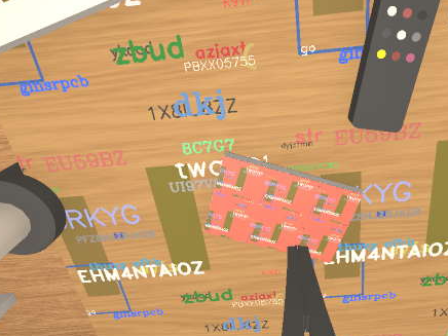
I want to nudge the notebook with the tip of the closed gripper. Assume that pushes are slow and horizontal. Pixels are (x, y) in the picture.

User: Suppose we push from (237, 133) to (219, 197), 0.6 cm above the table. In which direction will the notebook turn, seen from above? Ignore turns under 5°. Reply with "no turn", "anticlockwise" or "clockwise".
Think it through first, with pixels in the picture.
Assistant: In the picture, it goes mostly down.
The center of mass is at (280, 210).
The push's line passes left of the center of mass.
Pushing down, left of the center of mass, turns it counterclockwise.
Answer: anticlockwise
